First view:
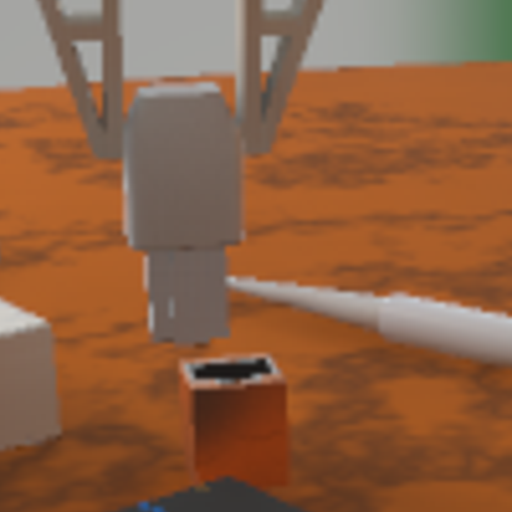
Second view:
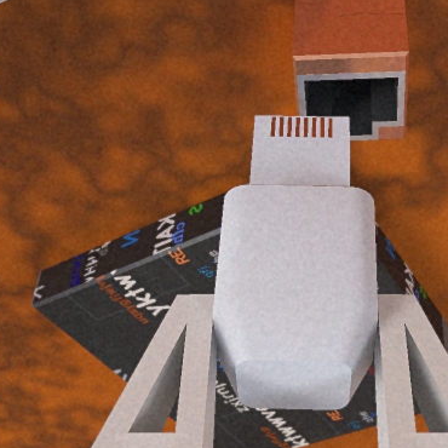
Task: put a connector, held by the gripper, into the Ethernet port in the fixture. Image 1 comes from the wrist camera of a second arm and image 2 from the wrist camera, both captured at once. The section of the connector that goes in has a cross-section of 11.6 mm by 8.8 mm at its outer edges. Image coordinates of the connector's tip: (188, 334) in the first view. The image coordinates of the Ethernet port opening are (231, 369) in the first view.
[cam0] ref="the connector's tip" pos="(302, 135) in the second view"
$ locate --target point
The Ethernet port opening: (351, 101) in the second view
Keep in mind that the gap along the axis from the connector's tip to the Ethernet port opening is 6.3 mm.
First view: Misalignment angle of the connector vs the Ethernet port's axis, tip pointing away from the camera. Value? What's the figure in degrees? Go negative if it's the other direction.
2

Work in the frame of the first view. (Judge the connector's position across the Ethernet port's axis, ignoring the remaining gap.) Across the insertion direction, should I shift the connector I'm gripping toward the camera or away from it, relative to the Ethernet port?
I should shift it away from the camera.

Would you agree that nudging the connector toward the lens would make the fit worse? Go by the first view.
Yes

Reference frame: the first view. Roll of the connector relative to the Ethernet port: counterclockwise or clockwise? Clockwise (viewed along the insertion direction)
Clockwise

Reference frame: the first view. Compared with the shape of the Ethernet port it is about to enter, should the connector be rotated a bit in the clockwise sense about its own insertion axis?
No
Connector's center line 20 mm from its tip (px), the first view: (183, 205)
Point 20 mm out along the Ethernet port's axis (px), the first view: (226, 241)
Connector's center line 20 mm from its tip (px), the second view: (298, 256)
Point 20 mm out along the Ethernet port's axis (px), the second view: (353, 209)
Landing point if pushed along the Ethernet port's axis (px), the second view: (303, 103)
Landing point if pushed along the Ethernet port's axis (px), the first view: (190, 373)

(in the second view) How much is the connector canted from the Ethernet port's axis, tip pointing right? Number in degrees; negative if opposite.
0
